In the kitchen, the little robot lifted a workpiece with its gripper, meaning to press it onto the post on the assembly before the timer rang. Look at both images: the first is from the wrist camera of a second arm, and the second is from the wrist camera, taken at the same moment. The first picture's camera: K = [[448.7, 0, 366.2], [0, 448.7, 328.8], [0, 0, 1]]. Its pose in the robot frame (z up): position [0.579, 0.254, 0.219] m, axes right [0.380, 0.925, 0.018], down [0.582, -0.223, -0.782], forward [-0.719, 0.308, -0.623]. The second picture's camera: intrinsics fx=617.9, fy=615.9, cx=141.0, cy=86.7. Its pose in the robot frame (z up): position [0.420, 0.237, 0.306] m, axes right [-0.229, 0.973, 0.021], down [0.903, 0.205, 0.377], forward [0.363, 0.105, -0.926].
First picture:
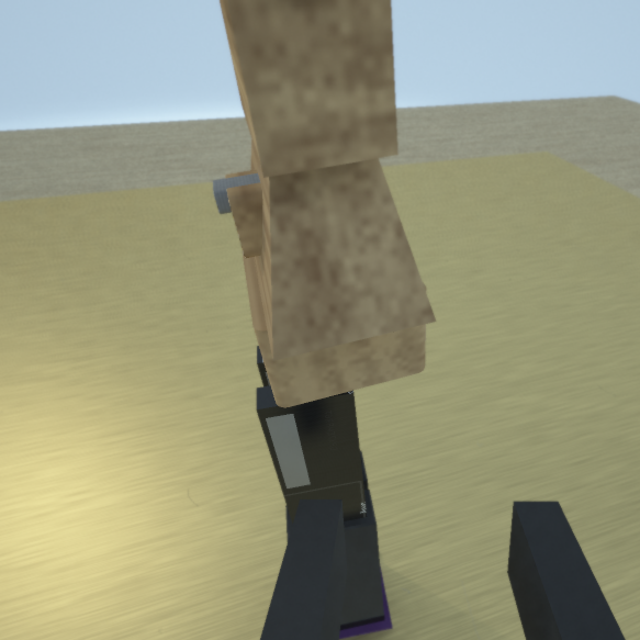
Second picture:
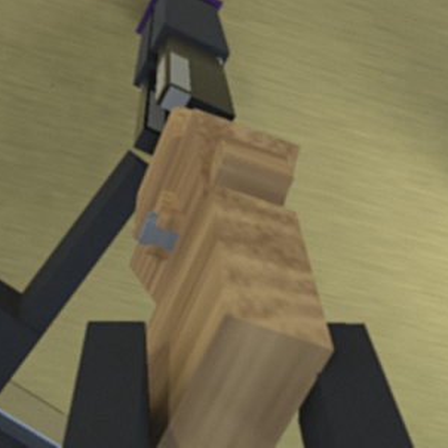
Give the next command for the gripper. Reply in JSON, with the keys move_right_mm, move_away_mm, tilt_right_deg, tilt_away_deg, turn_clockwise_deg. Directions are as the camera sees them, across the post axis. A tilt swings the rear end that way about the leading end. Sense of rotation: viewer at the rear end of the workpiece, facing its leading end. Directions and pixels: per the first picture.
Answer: {"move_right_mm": -9.4, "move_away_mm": 4.1, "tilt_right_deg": 1, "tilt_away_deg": 0, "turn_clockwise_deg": 6}

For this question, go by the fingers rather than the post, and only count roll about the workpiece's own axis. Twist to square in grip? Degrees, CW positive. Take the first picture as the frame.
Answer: -22°

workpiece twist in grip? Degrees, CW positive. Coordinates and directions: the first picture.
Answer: +22°
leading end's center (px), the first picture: (337, 342)
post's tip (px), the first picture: (302, 367)
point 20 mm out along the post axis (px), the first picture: (289, 304)
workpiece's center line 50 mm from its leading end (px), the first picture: (303, 113)
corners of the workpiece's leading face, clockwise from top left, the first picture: (261, 317), (382, 290), (428, 371), (277, 411)
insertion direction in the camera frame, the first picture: [0.05, 0.77, 0.63]
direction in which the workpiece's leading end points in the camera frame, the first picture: [0.07, 0.77, 0.63]
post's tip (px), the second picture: (183, 132)
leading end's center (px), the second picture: (207, 171)
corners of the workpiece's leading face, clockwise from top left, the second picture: (174, 103), (283, 141), (238, 234), (135, 199)
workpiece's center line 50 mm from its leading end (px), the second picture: (216, 281)
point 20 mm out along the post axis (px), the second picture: (185, 162)
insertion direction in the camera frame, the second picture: [0.05, -0.35, 0.94]
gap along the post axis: 10 mm
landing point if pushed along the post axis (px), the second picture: (205, 155)
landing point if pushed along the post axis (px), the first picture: (341, 372)

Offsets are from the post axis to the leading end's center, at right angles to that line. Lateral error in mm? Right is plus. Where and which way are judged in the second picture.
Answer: 6 mm

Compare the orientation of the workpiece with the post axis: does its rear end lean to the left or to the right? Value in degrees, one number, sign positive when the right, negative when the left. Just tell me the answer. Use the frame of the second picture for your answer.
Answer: -1

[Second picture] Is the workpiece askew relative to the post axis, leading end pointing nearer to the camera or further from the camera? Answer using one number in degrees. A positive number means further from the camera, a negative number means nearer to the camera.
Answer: 0
